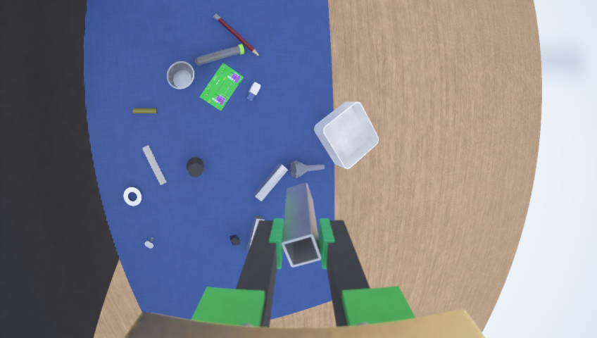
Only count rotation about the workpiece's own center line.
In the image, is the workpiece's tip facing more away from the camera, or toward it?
away

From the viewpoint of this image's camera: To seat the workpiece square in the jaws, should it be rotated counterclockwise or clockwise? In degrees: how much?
clockwise, 18°

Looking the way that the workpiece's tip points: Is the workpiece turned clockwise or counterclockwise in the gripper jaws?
counterclockwise
